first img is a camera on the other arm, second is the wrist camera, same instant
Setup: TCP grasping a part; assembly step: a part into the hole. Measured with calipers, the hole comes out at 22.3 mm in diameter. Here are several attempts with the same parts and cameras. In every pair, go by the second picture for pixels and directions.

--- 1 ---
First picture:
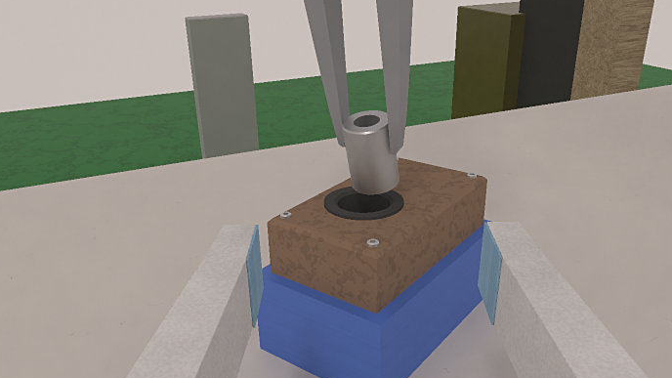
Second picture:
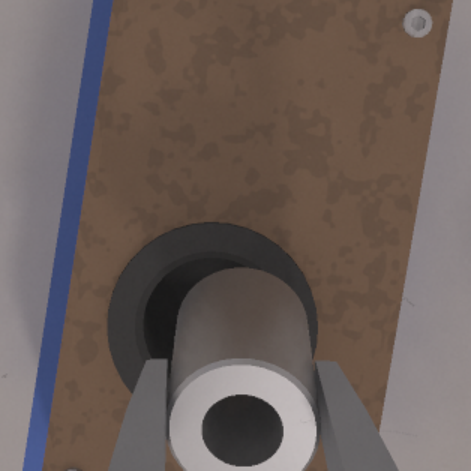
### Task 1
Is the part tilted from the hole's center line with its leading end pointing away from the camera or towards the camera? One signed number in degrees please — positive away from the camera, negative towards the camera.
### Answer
-11
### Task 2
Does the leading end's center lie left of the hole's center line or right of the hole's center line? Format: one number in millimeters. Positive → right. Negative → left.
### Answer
+4.6
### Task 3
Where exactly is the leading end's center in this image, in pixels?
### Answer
(242, 328)
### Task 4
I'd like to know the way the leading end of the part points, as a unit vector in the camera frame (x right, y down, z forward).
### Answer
[0.08, -0.26, 0.96]
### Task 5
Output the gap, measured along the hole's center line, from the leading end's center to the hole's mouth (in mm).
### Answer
8.5 mm

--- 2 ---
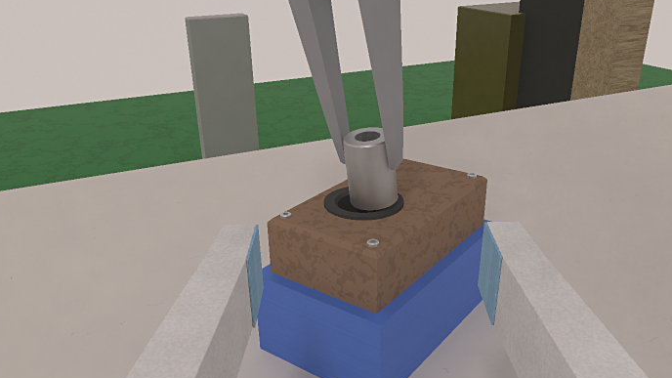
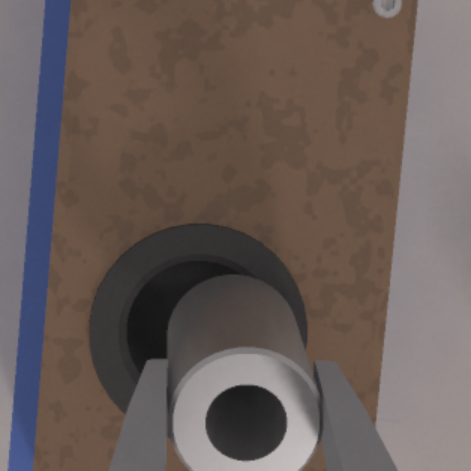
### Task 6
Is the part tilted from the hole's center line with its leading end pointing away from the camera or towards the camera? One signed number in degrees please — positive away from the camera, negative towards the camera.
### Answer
-5
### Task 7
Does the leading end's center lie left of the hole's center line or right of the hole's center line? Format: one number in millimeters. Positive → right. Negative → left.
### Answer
+4.7
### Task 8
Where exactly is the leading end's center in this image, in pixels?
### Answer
(232, 337)
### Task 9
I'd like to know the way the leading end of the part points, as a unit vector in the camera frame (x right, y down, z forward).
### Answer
[0.01, -0.17, 0.99]
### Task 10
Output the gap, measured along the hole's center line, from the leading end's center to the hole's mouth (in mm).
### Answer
1.9 mm

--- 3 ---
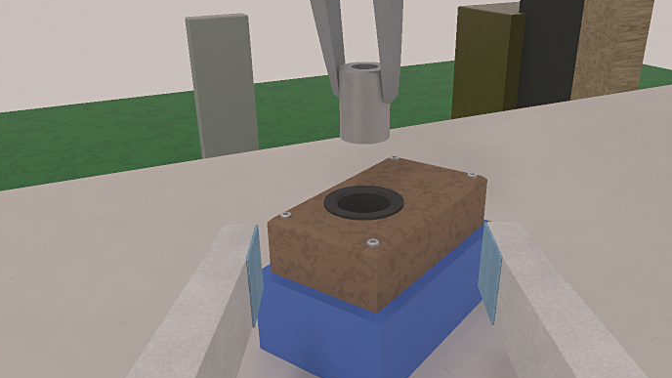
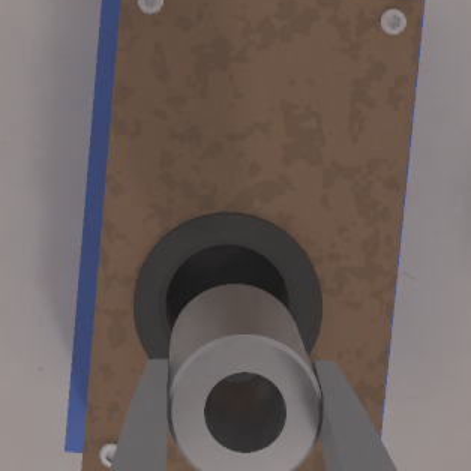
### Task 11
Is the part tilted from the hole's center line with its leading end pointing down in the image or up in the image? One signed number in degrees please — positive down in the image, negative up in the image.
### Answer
0
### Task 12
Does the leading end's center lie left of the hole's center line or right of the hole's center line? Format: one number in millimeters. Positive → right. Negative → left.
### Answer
+0.1
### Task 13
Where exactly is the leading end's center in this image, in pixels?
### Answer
(235, 348)
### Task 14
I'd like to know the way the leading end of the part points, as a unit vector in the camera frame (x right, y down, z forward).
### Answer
[0.03, -0.06, 1.00]
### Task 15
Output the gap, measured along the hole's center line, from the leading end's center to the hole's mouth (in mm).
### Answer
27.9 mm
